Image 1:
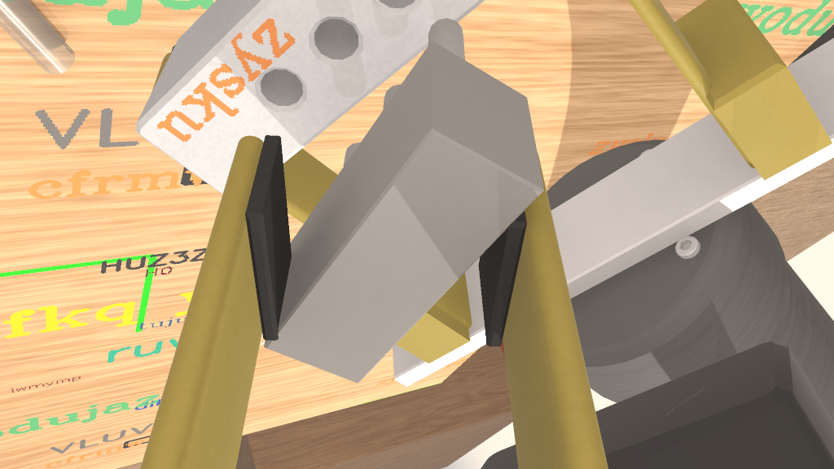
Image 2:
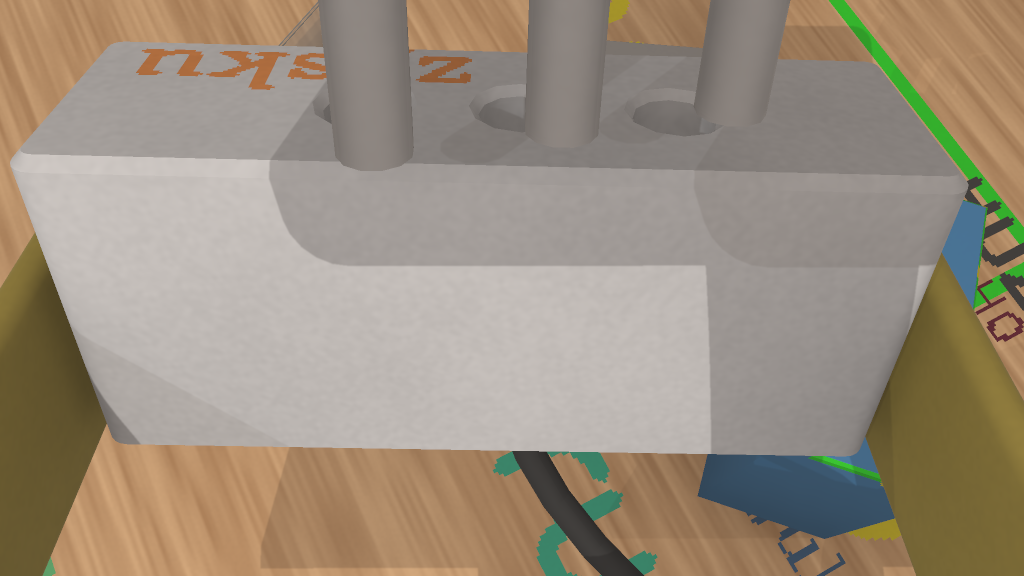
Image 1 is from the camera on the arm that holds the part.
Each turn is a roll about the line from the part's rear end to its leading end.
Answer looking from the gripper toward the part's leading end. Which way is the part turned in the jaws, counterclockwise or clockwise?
clockwise

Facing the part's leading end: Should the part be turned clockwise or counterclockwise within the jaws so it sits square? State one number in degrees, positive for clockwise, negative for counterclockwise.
+29

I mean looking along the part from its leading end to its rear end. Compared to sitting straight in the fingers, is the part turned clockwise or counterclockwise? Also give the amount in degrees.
29° counterclockwise

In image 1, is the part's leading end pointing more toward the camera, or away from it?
away
